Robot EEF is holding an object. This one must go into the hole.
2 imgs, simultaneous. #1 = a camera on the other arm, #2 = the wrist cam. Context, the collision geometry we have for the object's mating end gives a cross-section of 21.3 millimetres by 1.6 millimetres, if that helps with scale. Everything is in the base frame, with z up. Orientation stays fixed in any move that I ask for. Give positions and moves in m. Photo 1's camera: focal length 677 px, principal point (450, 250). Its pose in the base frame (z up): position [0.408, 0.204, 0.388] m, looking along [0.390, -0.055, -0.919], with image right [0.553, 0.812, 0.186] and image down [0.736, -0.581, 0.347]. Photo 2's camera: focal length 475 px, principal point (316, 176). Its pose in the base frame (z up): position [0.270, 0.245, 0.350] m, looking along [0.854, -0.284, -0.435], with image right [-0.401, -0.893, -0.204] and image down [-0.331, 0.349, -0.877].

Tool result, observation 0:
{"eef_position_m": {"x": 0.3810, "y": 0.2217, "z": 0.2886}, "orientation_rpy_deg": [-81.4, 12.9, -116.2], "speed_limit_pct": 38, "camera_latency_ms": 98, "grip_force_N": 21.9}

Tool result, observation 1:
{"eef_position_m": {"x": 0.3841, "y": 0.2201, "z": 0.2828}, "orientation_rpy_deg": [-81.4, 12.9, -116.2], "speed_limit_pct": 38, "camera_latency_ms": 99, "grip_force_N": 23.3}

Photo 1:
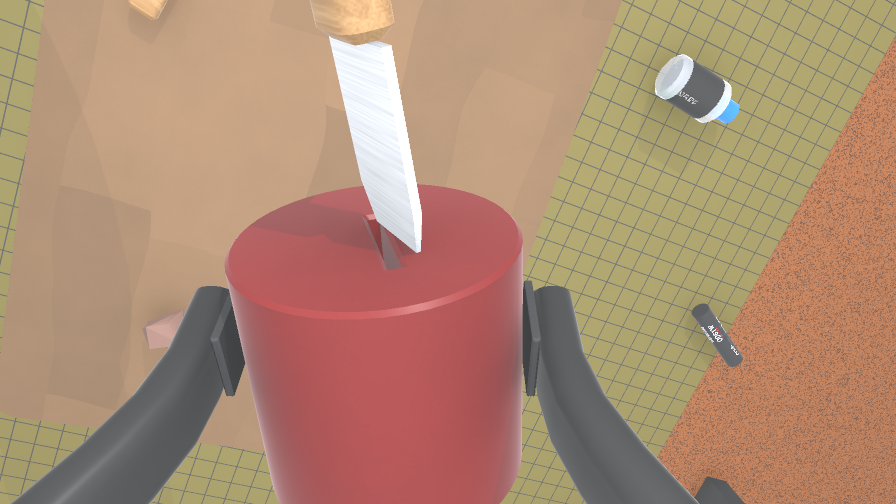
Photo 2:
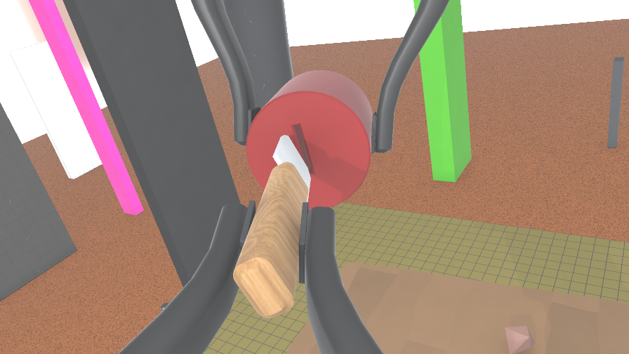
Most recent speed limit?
38%
